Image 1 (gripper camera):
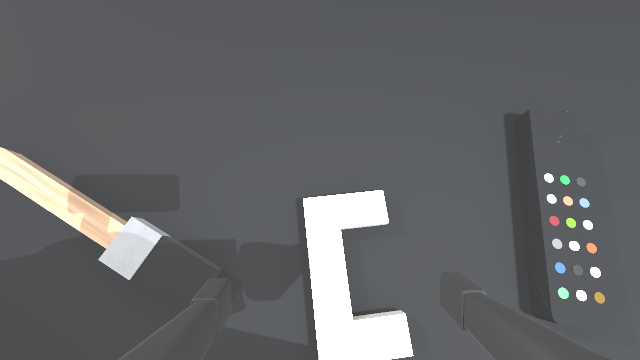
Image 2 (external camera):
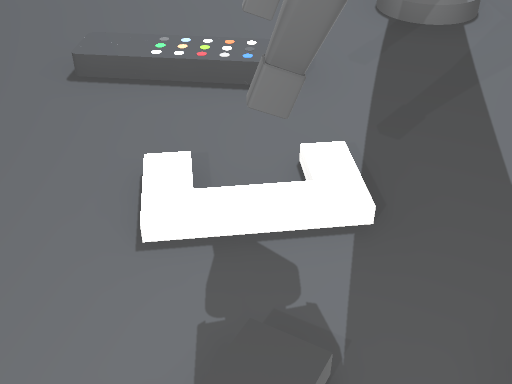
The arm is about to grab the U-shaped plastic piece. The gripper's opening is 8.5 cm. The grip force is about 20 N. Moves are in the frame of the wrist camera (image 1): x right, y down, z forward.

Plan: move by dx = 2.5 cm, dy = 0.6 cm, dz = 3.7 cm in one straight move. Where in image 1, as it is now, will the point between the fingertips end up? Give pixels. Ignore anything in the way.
[378, 273]

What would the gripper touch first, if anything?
Nothing

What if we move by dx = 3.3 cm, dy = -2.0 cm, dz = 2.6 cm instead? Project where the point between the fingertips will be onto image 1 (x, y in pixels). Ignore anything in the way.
[397, 229]

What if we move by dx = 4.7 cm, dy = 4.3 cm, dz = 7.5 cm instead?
[398, 307]

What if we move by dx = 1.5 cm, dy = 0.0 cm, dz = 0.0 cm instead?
[373, 292]

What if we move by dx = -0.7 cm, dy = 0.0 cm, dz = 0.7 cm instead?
[318, 285]
